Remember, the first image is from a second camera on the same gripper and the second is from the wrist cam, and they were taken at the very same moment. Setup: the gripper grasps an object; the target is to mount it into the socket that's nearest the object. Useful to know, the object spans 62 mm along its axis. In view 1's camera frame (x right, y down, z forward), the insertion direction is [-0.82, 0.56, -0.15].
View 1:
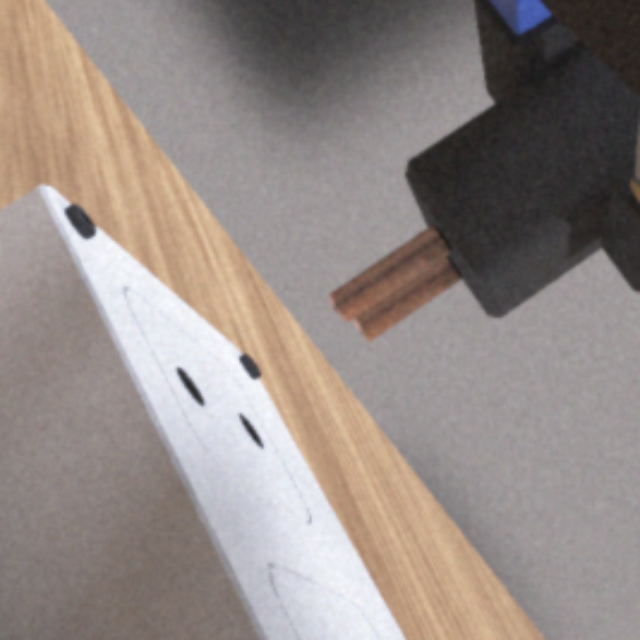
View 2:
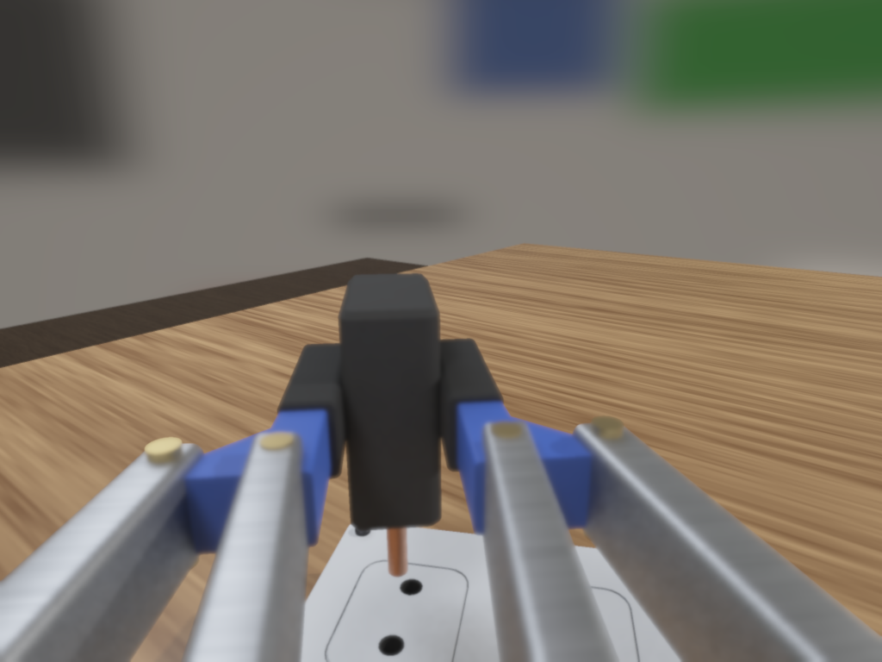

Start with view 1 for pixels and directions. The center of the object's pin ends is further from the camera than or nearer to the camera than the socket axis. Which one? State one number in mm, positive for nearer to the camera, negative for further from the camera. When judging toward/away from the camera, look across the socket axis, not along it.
-1.1
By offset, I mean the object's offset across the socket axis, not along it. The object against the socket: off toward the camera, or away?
away
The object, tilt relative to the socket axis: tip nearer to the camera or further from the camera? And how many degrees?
0 deg
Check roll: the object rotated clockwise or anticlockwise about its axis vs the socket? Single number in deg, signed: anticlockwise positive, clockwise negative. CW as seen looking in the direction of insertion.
17
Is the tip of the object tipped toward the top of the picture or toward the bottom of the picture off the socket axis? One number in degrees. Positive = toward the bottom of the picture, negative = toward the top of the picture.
0
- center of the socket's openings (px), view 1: (222, 409)
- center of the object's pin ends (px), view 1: (348, 321)
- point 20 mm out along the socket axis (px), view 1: (351, 322)
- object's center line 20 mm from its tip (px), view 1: (471, 237)
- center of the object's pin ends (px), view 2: (397, 544)
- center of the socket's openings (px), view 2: (402, 614)
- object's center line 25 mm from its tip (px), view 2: (394, 450)
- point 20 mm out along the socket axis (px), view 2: (399, 545)
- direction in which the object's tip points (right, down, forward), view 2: [0.01, 0.96, 0.29]
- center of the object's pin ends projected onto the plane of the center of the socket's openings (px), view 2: (399, 611)
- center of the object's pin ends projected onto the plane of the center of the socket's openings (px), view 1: (222, 406)
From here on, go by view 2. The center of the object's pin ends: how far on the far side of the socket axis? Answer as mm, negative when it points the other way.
1.0
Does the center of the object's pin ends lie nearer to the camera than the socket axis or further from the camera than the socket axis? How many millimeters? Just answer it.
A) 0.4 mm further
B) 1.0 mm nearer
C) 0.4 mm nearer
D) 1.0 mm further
D
